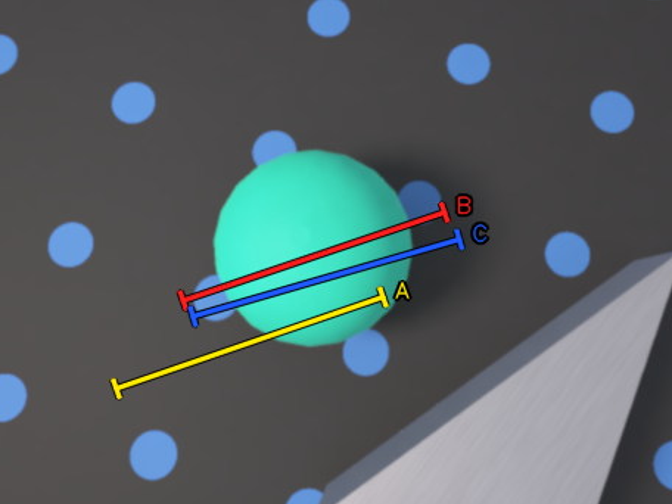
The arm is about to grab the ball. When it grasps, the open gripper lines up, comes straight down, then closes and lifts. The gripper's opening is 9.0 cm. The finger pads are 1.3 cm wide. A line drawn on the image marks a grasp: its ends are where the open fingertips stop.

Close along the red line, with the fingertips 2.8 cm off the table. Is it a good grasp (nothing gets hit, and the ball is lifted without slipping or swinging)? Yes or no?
Yes
